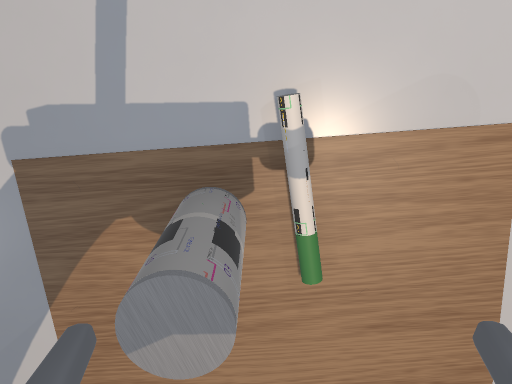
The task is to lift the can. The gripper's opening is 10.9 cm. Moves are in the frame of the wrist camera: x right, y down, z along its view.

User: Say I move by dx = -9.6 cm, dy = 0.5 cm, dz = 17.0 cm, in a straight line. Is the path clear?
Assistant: No.

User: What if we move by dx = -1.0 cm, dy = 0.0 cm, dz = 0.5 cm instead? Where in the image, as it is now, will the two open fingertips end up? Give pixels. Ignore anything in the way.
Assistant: [67, 327] and [431, 325]

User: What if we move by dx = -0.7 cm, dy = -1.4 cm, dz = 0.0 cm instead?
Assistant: [70, 284] and [450, 281]
